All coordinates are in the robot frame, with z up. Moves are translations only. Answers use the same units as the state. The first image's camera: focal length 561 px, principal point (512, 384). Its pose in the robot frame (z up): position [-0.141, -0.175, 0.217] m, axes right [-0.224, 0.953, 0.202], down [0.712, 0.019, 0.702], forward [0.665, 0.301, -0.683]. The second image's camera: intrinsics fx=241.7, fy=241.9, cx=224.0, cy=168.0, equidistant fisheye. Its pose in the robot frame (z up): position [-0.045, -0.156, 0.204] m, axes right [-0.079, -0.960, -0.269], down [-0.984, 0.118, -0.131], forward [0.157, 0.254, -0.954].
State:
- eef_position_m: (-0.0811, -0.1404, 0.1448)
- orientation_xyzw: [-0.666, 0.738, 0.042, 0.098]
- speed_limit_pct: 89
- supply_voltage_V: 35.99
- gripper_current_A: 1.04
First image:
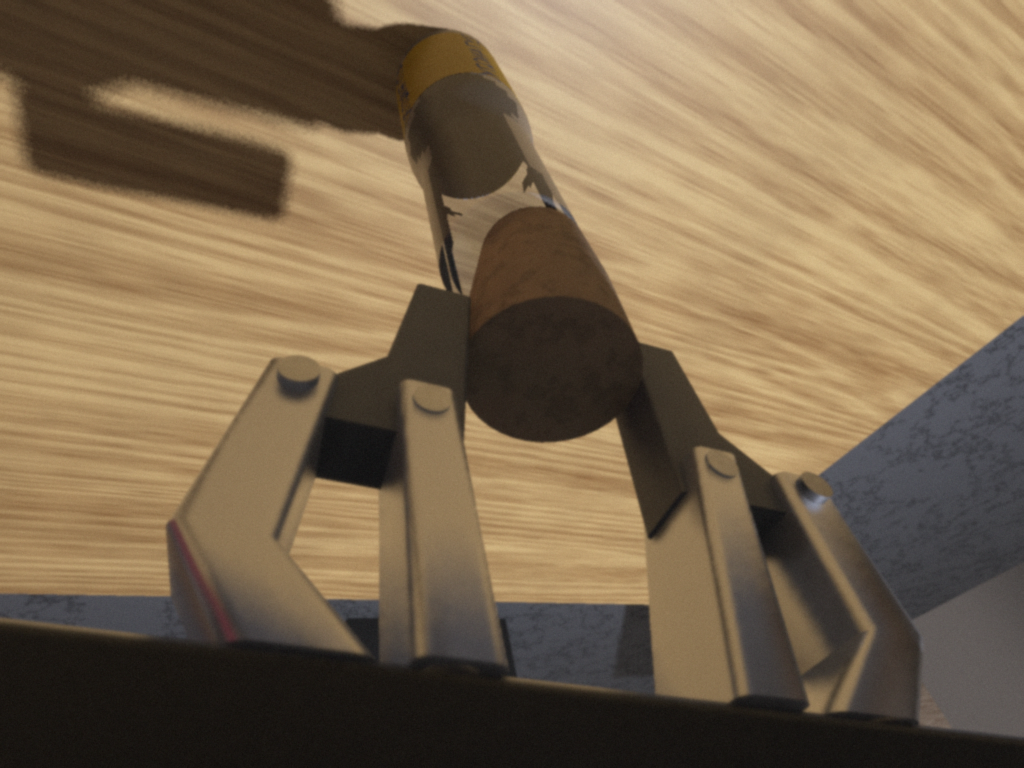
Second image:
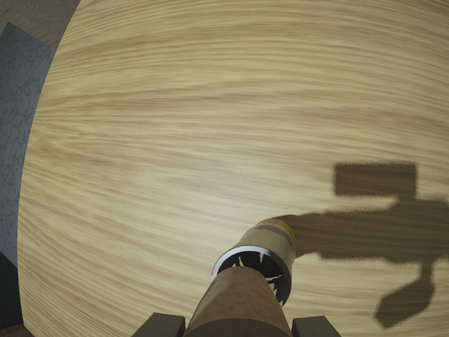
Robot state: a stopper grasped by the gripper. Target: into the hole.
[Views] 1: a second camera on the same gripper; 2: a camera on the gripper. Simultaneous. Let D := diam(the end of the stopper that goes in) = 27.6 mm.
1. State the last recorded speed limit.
89%
